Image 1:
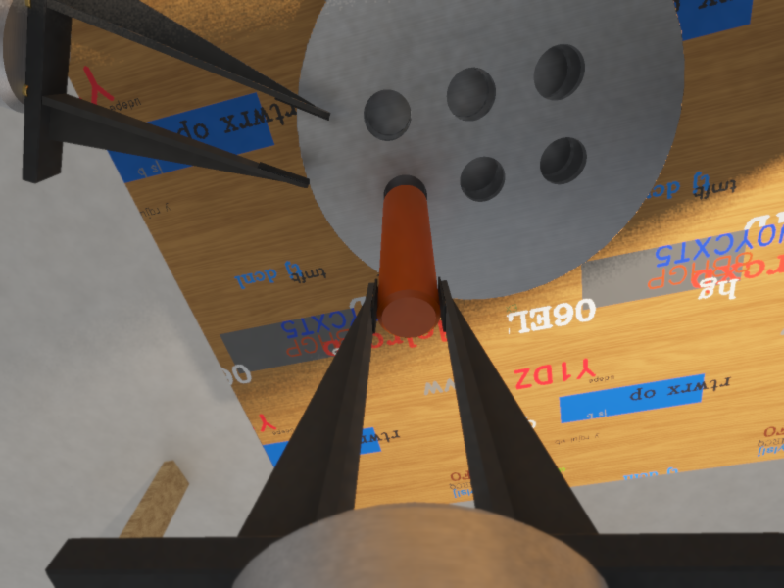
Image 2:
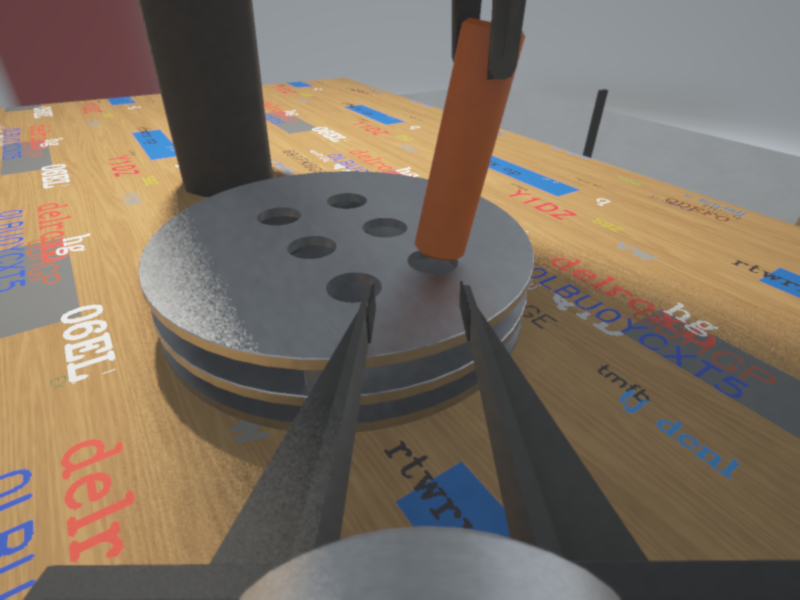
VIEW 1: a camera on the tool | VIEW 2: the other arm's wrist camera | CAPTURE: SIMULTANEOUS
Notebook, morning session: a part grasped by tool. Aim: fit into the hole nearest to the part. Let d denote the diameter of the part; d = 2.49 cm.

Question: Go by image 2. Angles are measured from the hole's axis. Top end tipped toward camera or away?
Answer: away
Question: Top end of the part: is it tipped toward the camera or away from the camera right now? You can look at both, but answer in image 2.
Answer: away
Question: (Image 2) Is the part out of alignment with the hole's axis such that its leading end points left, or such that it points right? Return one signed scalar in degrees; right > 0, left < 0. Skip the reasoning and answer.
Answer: -9
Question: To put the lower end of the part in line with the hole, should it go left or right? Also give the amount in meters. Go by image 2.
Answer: Left, 0.003 m
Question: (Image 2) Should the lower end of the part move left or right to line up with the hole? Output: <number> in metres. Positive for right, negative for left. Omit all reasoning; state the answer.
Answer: -0.003
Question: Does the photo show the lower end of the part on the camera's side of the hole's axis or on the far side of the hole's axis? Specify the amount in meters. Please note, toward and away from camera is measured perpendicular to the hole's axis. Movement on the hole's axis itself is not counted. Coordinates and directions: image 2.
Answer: Far side, 0.001 m
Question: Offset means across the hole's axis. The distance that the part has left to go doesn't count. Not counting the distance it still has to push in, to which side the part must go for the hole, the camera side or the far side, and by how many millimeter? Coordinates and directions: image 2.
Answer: To the camera side, 1 mm.
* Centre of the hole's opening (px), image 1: [405, 197]
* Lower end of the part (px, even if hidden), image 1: [405, 204]
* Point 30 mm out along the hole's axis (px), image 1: [405, 212]
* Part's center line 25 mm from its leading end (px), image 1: [405, 226]
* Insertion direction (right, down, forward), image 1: [0.02, -0.47, 0.88]
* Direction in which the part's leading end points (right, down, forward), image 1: [0.01, -0.62, 0.79]
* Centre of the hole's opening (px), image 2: [432, 260]
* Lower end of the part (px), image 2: [438, 251]
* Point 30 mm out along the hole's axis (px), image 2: [436, 203]
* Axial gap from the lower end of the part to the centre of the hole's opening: 0.005 m
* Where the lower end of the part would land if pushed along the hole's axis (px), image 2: [437, 260]
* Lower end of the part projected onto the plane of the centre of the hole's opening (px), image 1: [405, 201]
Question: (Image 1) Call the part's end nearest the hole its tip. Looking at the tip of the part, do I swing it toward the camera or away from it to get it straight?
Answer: Away
